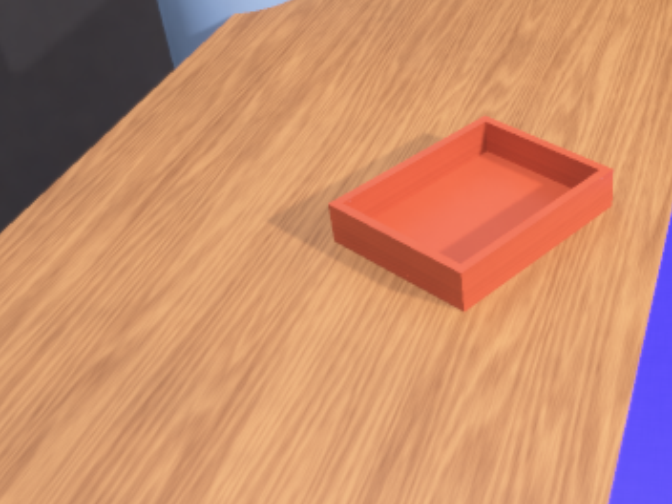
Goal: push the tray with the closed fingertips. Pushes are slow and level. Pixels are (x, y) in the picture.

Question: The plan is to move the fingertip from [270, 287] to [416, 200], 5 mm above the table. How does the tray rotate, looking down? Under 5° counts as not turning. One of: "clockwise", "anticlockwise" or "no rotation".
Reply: clockwise

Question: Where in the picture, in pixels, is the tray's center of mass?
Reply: [475, 211]
